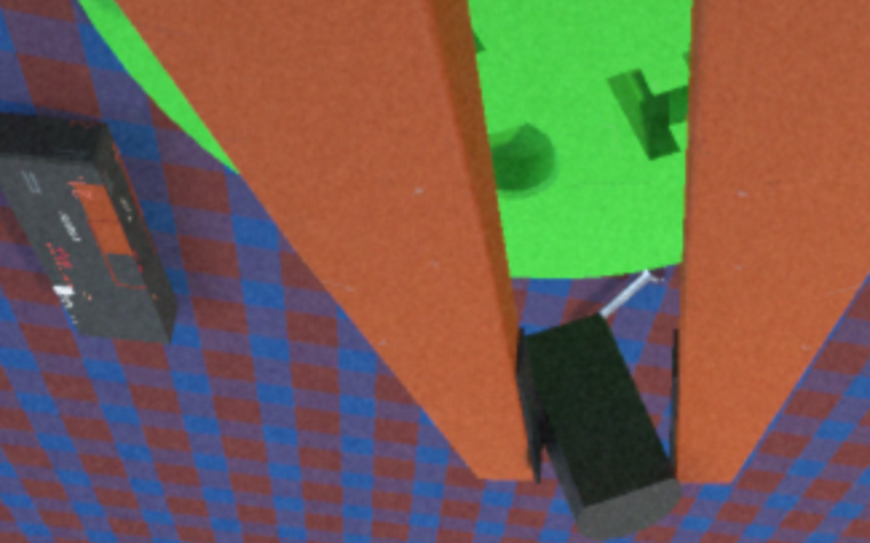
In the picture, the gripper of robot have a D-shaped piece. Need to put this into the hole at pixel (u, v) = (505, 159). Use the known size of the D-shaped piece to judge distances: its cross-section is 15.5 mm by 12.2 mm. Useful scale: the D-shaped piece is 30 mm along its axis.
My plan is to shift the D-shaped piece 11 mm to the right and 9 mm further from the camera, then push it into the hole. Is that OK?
No. That move goes the wrong way. Swing the D-shaped piece's back end 21° to the left and 4° further from the camera, pivoting on its tip. Twist it 22° anticlockwise, as seen from its back end. Shift the D-shaped piece 11 mm to the left and 9 mm further from the camera. Then push it straight in.
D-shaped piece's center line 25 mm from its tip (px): x=618, y=481
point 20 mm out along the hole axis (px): x=497, y=256
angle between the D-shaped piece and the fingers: 89°
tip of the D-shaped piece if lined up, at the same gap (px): x=487, y=372
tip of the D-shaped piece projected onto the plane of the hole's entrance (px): x=573, y=125
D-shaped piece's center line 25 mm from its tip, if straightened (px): x=551, y=493
